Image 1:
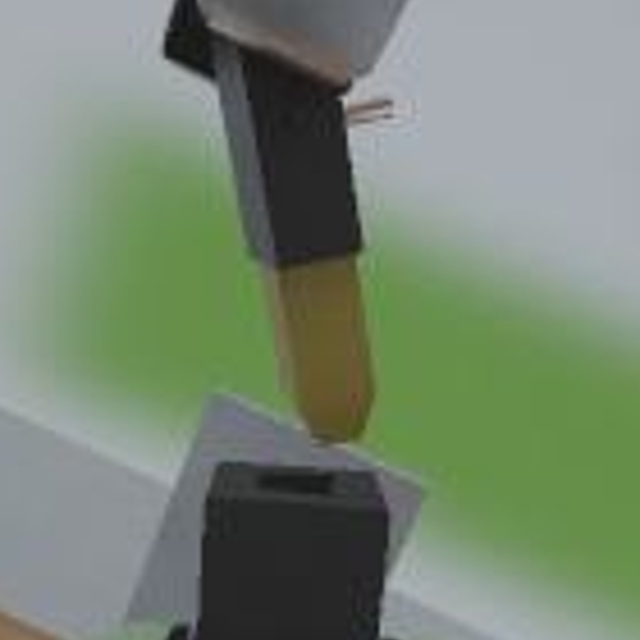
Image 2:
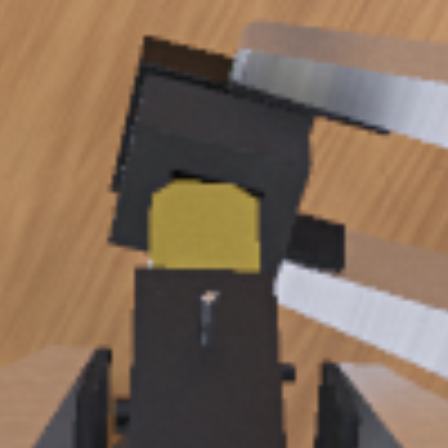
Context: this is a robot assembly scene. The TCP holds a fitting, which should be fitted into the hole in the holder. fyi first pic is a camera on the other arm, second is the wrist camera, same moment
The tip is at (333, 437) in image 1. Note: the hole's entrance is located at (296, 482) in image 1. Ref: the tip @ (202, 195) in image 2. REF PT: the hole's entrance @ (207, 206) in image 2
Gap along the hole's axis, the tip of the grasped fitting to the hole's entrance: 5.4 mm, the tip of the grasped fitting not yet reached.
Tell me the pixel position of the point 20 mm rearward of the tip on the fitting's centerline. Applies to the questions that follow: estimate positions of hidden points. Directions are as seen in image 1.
(304, 263)
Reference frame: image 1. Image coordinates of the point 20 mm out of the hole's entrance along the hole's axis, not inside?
(310, 307)
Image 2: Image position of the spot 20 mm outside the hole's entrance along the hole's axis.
(203, 267)
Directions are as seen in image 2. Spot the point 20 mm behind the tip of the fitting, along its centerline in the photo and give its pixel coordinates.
(203, 290)
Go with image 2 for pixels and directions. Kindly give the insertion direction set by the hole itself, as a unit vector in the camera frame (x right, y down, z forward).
[0.02, -0.55, 0.84]
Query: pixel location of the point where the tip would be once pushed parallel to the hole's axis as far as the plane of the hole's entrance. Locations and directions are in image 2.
(203, 180)
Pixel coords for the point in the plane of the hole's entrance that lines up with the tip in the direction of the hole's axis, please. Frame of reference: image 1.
(330, 483)
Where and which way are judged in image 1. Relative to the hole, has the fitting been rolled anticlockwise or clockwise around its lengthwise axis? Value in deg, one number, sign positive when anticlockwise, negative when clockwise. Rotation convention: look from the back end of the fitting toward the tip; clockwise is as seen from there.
+11.0
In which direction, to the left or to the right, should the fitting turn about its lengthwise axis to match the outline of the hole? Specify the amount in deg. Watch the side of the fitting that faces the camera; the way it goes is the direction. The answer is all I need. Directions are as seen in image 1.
11.0° left
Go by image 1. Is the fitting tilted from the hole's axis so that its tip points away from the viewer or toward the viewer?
Away
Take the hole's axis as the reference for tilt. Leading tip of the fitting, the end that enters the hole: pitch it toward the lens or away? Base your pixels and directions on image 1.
Toward the lens
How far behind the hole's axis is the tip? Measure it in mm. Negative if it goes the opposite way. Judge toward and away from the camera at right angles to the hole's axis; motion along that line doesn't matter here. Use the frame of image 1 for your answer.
+2
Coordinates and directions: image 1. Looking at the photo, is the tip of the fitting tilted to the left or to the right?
To the right.
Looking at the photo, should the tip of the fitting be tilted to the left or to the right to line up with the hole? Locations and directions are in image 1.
To the left.
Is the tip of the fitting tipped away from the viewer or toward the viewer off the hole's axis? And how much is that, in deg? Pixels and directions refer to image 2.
15.3° toward
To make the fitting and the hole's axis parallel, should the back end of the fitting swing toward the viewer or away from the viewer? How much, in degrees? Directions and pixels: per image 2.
15.3° toward
